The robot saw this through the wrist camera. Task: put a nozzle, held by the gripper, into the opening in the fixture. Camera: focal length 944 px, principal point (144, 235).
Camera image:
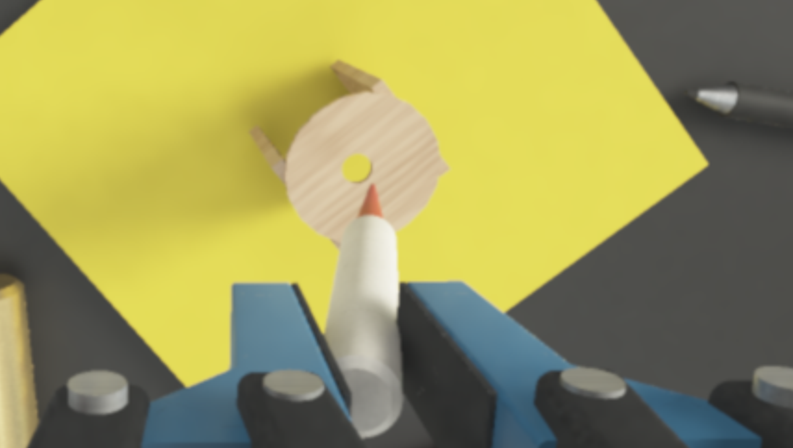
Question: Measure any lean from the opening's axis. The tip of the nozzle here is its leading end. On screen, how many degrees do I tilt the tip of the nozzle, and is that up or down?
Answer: 2°, up

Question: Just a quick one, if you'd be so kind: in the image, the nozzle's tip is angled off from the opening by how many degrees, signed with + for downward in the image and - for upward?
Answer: +2°

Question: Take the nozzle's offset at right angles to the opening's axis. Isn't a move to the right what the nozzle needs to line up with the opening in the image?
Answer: No

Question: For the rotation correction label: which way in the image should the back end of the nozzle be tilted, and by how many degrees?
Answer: Right, 14°

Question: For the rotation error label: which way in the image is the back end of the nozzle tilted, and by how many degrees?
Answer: Left, 14°

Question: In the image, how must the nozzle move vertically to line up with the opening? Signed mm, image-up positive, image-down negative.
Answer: +2.4 mm
